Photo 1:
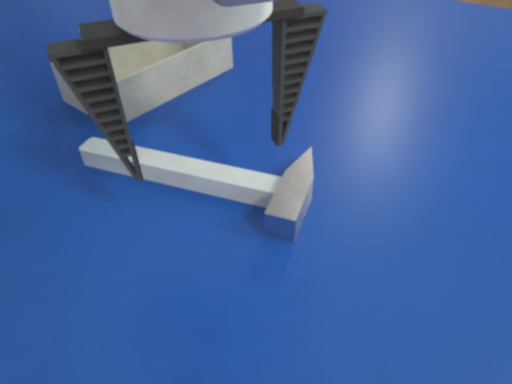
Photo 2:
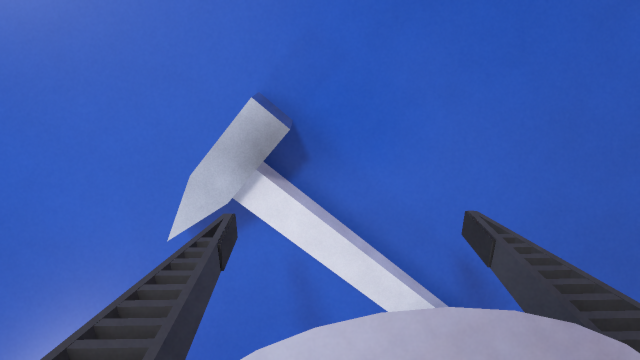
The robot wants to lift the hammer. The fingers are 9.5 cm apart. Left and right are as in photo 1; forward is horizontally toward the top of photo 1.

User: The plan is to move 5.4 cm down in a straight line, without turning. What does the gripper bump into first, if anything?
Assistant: The hammer
